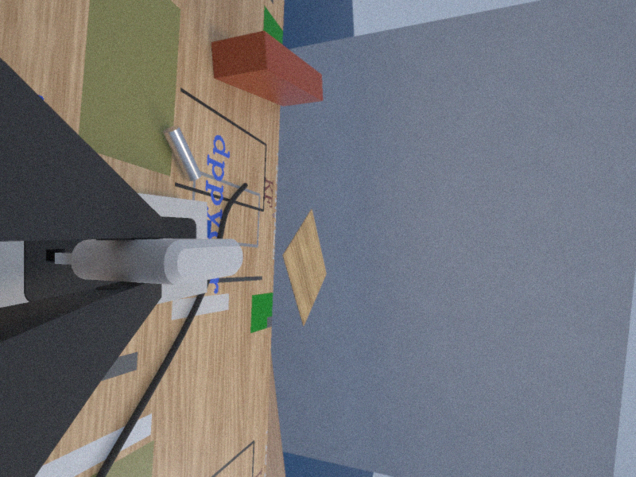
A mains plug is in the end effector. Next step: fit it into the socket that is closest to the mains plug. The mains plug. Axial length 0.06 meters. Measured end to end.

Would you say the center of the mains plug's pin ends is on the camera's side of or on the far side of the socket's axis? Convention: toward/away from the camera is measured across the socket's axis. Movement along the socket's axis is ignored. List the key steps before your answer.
Tip at [89, 256], socket at [81, 254]
Gap along the axis ≈ 14.4 mm
Pushed straight in, it lands at [64, 255]
Its miss has a component of 16.7 px towards the camera
Scale that way ≈ 2.27 px/mm
Offset = 16.7 / 2.27 = 7.4 mm
Answer: Camera's side

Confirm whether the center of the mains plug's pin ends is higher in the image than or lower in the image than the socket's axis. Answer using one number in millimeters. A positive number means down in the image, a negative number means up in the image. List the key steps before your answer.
Tip at [89, 256], socket at [81, 254]
Gap along the axis ≈ 14.4 mm
Pushed straight in, it lands at [64, 255]
Its miss has a component of 1.6 px down in the image
Scale that way ≈ 2.38 px/mm
Offset = 1.6 / 2.38 = 0.7 mm
Answer: 0.7

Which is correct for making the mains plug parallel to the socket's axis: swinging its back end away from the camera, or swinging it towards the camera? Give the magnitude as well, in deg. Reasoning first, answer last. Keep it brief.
If it were straight, the mains plug would be seen about 38° from end-on
It's seen about 38° from end-on
Its back end leans 38 - 38 = 0°
Answer: 0°

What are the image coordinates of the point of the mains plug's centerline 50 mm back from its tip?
[191, 259]

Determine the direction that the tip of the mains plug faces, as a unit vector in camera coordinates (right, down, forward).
[-0.93, 0.00, 0.36]
